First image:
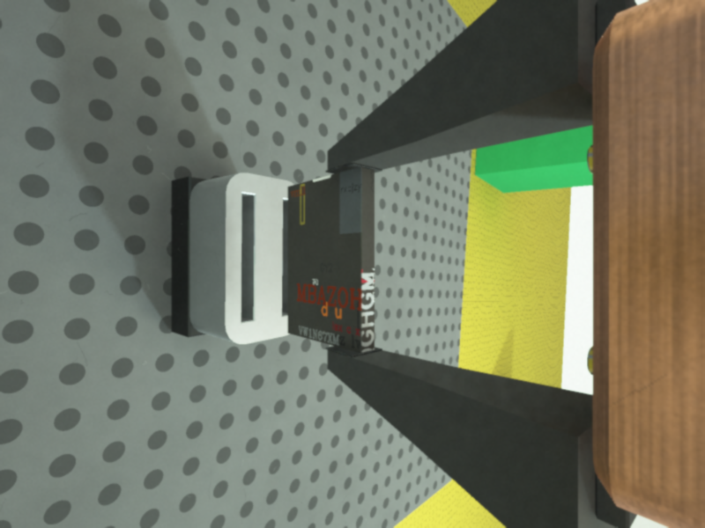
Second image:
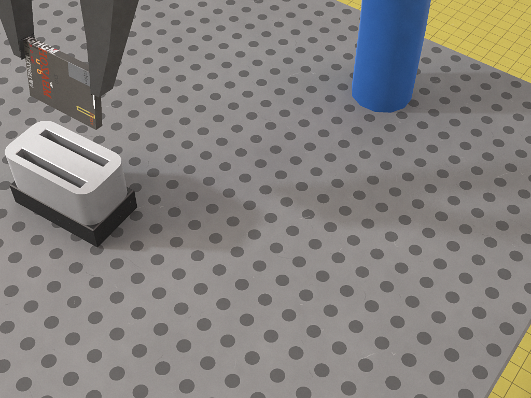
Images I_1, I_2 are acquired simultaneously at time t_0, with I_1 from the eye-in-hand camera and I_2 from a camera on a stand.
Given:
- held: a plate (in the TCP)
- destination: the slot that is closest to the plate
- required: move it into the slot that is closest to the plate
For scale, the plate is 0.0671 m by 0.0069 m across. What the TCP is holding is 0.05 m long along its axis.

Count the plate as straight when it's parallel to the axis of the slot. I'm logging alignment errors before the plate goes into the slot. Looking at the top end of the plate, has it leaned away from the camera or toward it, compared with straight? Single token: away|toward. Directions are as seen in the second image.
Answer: away

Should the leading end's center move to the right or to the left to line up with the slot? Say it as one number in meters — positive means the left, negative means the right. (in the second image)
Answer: 0.001

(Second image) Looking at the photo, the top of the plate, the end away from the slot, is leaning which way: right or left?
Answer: right

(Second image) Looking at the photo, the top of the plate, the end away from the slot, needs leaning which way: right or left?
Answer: left

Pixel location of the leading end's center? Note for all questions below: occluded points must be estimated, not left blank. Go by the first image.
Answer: (293, 259)

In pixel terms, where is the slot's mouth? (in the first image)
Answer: (248, 257)

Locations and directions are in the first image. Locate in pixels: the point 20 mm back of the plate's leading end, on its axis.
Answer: (319, 259)

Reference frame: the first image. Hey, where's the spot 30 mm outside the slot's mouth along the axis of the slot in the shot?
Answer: (284, 259)

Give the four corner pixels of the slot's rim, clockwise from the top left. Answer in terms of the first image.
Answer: (242, 193), (254, 194), (254, 320), (241, 322)

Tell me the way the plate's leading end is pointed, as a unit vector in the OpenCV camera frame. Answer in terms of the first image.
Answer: [-0.67, 0.00, 0.75]

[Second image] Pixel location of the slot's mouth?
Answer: (73, 147)

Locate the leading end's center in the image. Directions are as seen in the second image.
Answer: (65, 110)

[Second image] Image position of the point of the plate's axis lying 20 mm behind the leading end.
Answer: (63, 89)

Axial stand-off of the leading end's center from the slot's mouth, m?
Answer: 0.038 m

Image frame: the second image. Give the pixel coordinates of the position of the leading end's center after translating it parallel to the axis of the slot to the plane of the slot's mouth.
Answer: (74, 146)

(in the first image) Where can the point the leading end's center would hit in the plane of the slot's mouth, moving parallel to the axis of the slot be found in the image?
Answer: (246, 257)

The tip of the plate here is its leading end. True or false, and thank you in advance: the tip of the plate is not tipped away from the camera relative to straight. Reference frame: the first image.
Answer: False

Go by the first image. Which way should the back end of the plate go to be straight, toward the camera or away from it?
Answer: Away from the camera, by 8°.
